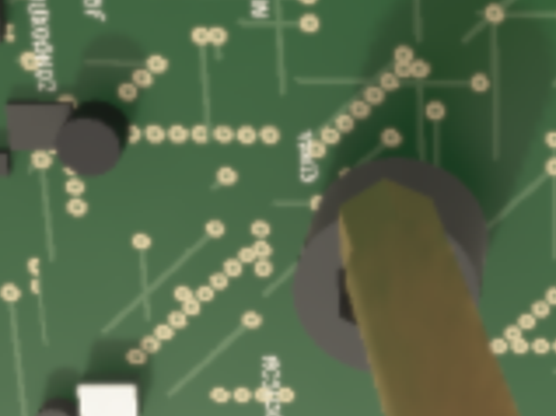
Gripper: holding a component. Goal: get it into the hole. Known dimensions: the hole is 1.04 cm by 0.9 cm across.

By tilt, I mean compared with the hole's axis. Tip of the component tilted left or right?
Left
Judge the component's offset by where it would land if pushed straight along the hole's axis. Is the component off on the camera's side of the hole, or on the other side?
the camera's side
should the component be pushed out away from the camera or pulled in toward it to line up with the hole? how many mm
pushed out away from the camera, 8.7 mm
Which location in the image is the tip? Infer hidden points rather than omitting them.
[385, 223]
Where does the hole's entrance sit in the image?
[386, 293]
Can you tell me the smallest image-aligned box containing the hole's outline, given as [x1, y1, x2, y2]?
[337, 248, 434, 338]
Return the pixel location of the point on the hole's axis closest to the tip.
[382, 308]
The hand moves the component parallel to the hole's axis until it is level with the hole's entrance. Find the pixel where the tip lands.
[388, 210]
